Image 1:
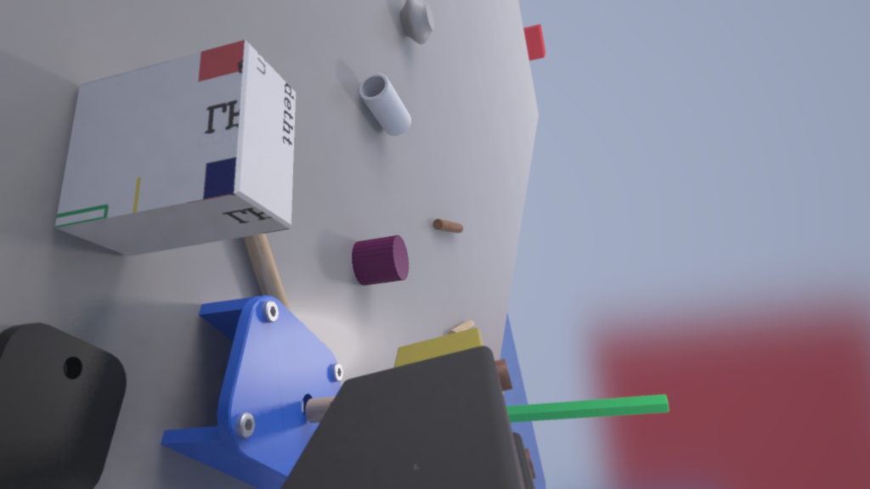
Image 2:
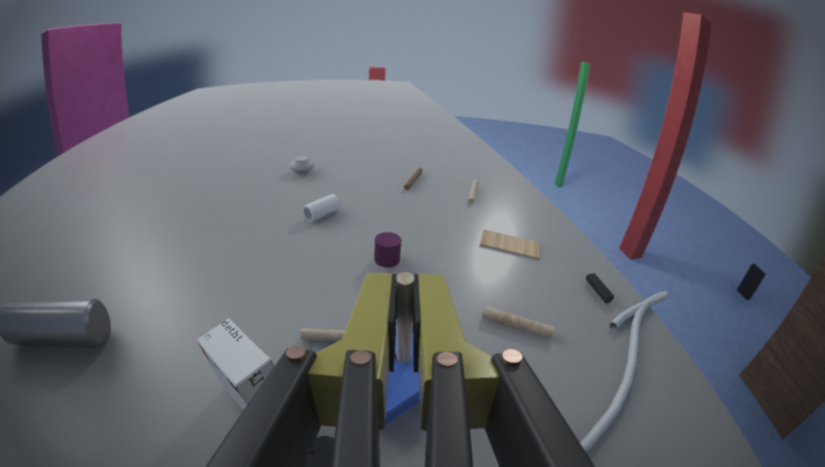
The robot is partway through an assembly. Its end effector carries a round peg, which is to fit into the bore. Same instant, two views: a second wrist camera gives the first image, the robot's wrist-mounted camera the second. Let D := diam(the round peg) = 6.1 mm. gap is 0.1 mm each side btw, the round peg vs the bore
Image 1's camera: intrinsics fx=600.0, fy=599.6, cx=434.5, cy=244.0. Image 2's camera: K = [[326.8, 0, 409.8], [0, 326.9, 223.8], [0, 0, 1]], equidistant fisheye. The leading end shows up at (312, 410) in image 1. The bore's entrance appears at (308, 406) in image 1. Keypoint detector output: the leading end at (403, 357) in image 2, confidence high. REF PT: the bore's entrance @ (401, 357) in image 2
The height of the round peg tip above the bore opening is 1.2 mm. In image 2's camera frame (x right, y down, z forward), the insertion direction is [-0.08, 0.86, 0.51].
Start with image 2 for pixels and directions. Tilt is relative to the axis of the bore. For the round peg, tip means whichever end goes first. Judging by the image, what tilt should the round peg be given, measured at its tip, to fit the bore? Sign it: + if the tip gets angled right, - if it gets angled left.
-3°
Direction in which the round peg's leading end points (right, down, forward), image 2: [-0.02, 0.83, 0.56]
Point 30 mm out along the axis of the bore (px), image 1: (419, 397)
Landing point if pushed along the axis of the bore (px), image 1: (307, 411)

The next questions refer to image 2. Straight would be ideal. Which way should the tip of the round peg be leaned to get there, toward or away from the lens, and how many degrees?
Toward the lens, 4°
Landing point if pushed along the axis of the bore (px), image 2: (403, 358)
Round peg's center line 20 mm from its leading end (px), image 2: (404, 330)
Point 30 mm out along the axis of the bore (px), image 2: (406, 312)

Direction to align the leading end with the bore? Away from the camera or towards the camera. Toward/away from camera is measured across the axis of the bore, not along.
Away
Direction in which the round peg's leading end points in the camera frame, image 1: [-0.93, 0.18, 0.33]

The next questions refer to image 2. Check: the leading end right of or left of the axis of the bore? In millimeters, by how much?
Right, 1.1 mm

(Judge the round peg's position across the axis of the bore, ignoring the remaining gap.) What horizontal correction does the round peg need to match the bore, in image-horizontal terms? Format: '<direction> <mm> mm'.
left 1.1 mm
